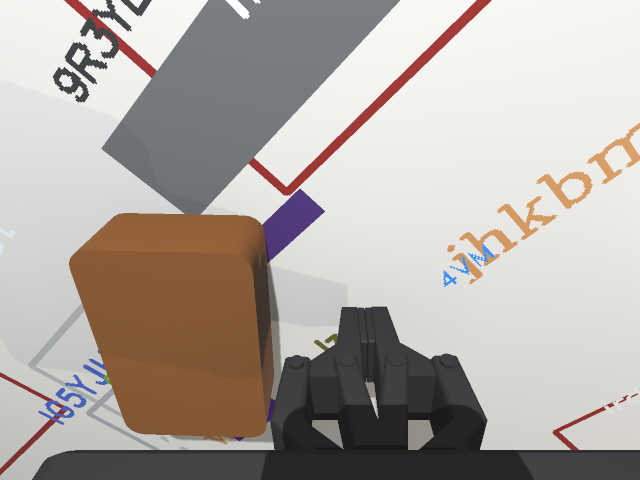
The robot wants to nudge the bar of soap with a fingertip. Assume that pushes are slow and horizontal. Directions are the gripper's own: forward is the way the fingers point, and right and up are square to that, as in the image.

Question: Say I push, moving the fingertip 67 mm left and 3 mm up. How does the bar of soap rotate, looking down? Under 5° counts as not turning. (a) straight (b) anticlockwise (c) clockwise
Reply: a

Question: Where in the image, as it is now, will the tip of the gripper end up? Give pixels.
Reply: (187, 322)
